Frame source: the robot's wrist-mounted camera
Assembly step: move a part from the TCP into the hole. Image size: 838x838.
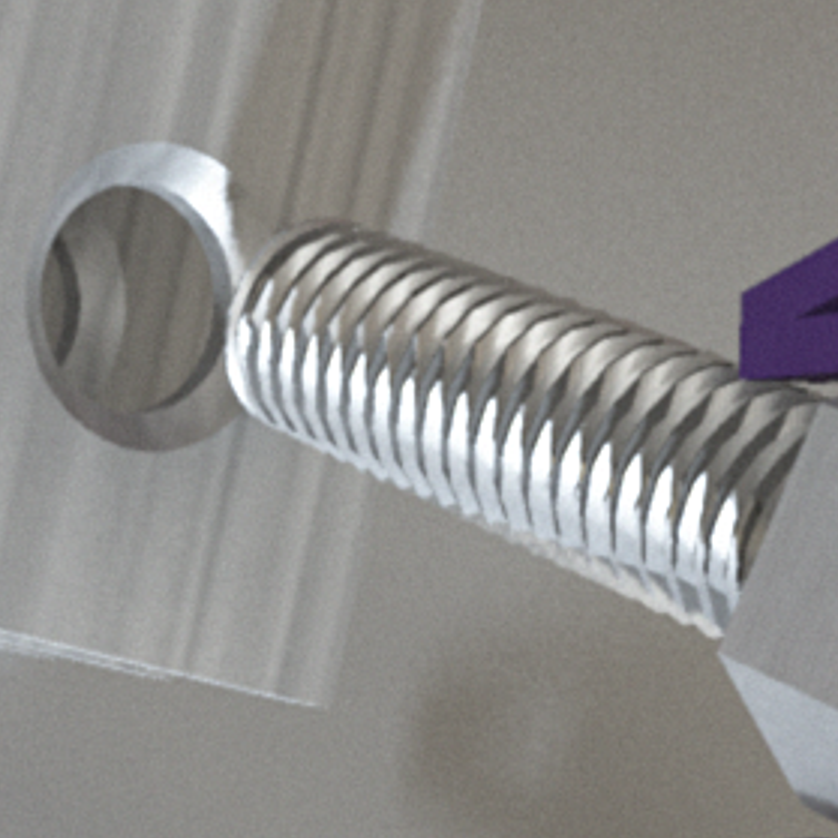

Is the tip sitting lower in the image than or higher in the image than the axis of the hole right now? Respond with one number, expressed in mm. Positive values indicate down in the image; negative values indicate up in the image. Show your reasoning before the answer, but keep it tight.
Tip at x=306, y=321, hole at x=157, y=297
Gap along the axis ≈ 2.9 mm
Pushed straight in, it lands at x=274, y=321
Its miss has a component of 26.2 px down in the image
Scale that way ≈ 18.79 px/mm
Offset = 26.2 / 18.79 = 1.4 mm
So: 1.4
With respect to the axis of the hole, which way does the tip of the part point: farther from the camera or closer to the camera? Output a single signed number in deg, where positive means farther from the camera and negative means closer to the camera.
-3
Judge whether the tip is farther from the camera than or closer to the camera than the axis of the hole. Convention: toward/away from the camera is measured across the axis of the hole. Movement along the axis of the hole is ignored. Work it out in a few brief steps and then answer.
Tip at x=306, y=321, hole at x=157, y=297
Gap along the axis ≈ 2.9 mm
Pushed straight in, it lands at x=274, y=321
Its miss has a component of 116.6 px farther from the camera
Scale that way ≈ 15.4 px/mm
Offset = 116.6 / 15.4 = 7.6 mm
So: farther
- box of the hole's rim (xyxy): [59, 181, 251, 413]
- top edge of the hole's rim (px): x=155, y=180
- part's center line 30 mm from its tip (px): x=716, y=494
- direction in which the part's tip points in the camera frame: [-0.56, -0.33, 0.76]
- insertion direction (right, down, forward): [-0.53, -0.07, 0.84]
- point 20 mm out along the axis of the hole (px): x=393, y=291
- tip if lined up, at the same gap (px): x=188, y=297
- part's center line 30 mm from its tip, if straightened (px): x=710, y=316
